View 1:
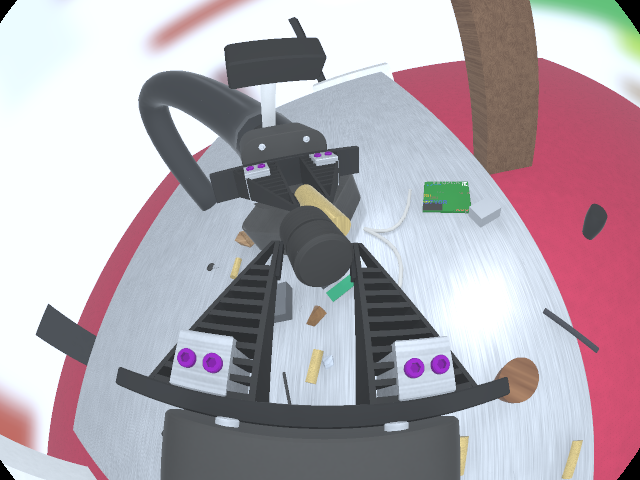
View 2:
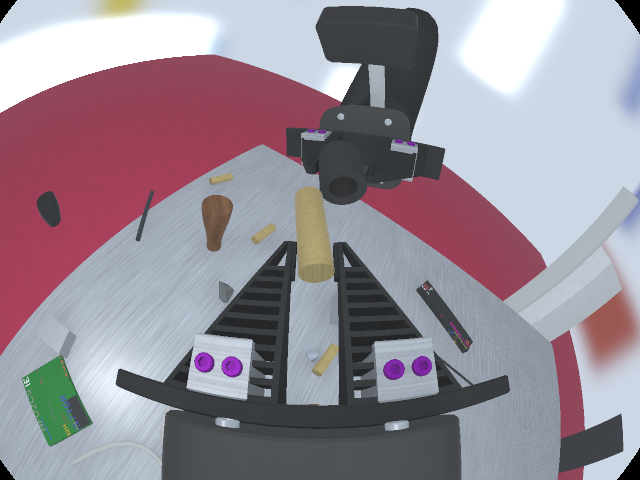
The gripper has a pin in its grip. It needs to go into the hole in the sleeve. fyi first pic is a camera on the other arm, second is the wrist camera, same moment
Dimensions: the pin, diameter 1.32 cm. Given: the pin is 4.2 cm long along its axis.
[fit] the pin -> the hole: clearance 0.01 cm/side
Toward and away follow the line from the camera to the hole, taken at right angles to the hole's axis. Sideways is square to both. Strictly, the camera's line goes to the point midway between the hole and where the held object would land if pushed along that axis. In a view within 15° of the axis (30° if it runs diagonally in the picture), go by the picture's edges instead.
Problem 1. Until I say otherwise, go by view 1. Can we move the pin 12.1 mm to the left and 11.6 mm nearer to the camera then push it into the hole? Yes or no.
No. Swing the pin's rear end 3° to the right and 6° further from the camera, pivoting on its tip. Then make that move, and push it straight in.
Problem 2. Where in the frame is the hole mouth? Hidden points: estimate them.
(304, 229)
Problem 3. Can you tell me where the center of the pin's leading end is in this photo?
(338, 228)
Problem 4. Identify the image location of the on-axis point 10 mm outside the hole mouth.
(298, 219)
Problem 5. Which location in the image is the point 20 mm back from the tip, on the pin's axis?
(320, 210)
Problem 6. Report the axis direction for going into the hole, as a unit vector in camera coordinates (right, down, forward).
[0.32, 0.49, -0.81]
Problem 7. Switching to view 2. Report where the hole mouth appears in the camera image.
(343, 188)
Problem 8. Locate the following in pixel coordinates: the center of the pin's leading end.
(308, 197)
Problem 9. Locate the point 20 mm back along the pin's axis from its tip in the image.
(311, 229)
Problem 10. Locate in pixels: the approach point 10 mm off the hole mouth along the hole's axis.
(345, 203)
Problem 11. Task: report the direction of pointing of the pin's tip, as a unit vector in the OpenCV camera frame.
[-0.09, -0.77, 0.63]
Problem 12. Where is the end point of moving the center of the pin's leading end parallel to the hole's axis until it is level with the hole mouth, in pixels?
(308, 195)
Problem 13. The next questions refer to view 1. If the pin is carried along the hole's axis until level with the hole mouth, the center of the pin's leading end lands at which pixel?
(339, 230)
